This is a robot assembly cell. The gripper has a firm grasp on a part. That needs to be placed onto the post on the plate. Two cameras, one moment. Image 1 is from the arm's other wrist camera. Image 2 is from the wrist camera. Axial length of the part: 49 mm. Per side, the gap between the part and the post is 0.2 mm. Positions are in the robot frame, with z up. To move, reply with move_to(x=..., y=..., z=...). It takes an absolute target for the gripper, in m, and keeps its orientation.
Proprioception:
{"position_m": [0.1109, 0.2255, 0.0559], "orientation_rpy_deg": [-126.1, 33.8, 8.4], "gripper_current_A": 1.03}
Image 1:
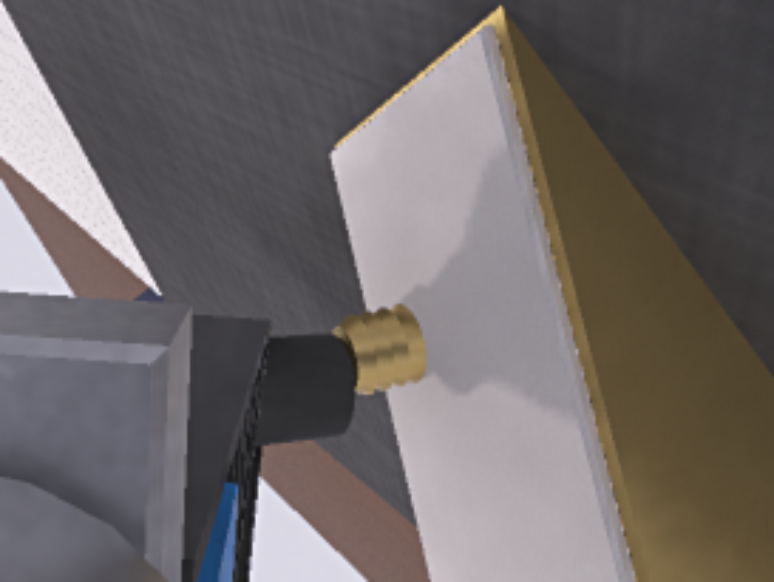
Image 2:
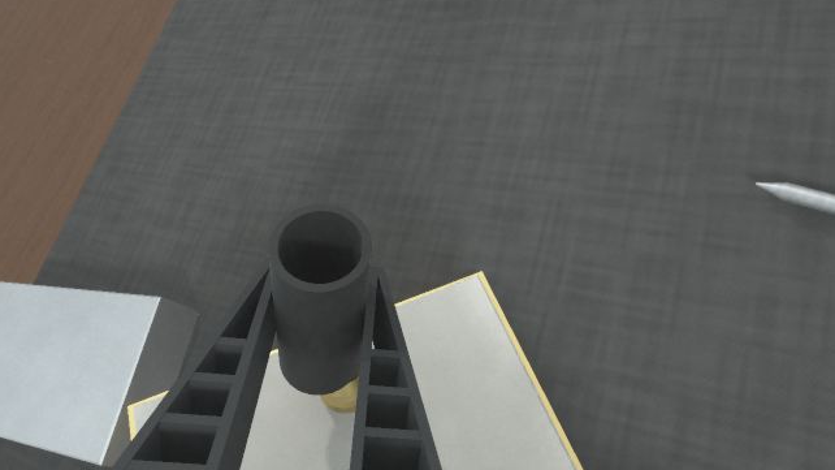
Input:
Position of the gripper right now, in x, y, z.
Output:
[0.1109, 0.2255, 0.0559]
